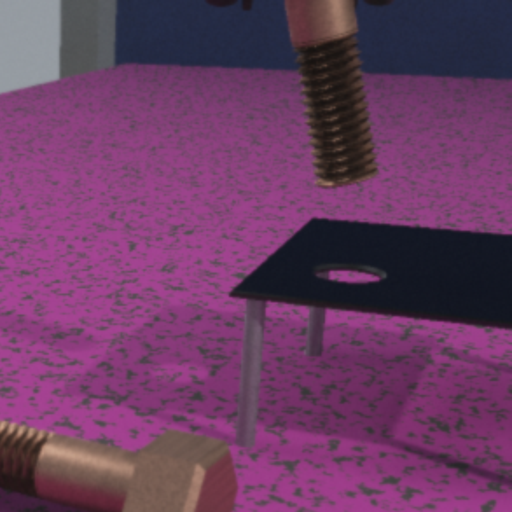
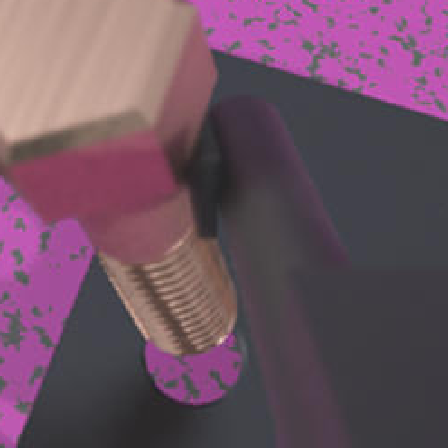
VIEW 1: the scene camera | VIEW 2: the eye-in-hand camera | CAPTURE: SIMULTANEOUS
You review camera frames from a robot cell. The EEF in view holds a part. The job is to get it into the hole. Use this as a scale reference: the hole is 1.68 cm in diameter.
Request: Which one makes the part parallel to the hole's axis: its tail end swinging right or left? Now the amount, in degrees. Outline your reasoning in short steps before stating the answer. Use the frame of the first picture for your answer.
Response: Tip at (347, 179)
30 mm back along its center line: (328, 59)
If it were straight, that would be at (360, 56)
The difference has a component of 31.4 px left
At about 4.28 px/mm, that's 31.4 / 4.28 = 7.3 mm
Its tail end leans asin(7.3 / 30) = 14° that way, so its tip points right
Final answer: right, 14 degrees
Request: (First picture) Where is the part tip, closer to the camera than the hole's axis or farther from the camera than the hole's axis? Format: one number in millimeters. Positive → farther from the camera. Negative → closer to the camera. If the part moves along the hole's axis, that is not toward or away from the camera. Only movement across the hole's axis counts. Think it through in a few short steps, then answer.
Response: The first picture: tip at (347, 179), hole at (348, 272)
The second picture: tip at (187, 308), hole at (193, 353)
Let g be the gap along the axis, d the offset away from the first picture's camera, and s the offset to the right in the first picture
s ≈ -2.6 mm
In the first picture it looks 23.2 mm out along the axis: 0.97 g + 0.24 d = 23.2
In the second picture it looks 6.2 mm out along the axis: 0.33 g + 0.94 d + 0.08 s = 6.2
Solving: g = 24.3 mm, d = -1.7 mm
Final answer: -1.7
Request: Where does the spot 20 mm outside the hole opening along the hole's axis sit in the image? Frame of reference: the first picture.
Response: (356, 195)
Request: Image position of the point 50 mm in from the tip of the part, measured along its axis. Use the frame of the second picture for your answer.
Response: (113, 154)
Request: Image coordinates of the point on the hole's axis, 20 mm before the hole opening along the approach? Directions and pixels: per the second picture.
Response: (203, 312)
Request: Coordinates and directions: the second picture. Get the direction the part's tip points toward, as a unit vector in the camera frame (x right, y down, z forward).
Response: [0.25, 0.58, 0.77]
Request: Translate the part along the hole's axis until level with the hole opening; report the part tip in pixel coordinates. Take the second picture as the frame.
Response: (177, 359)
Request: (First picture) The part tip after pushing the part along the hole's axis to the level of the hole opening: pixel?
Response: (337, 273)
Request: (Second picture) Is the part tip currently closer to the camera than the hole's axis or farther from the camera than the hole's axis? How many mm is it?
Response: closer, 1.8 mm
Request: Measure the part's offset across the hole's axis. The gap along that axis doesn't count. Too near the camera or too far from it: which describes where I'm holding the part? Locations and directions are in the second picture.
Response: Too near the camera.
